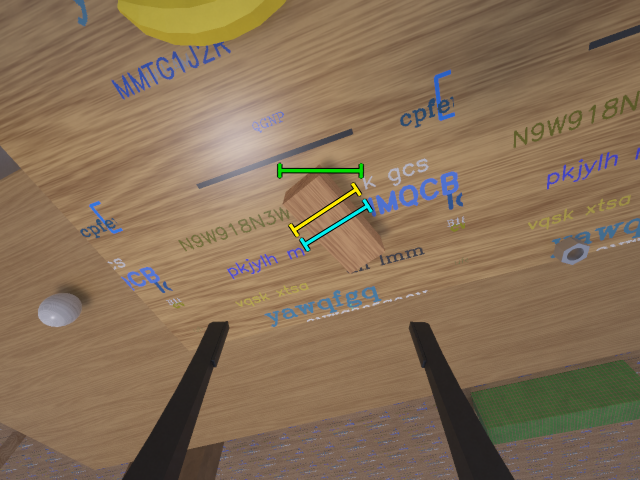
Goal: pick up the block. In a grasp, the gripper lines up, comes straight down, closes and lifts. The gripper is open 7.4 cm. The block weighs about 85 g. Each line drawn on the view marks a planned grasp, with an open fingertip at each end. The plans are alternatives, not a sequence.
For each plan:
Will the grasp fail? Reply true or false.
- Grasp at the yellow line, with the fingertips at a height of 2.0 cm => false
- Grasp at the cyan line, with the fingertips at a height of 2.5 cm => false
